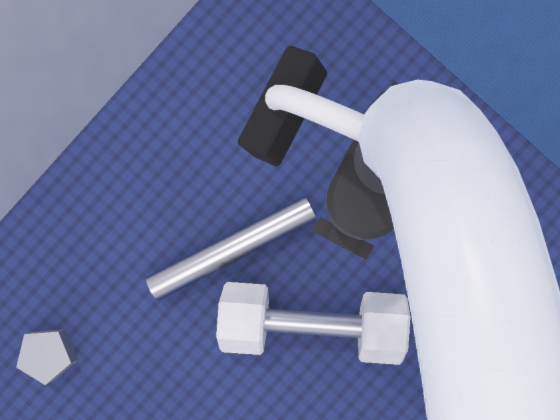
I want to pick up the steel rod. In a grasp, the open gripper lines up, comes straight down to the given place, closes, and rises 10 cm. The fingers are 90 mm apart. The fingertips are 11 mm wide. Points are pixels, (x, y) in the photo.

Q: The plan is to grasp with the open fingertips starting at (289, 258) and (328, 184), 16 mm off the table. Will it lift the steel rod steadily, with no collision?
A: No.
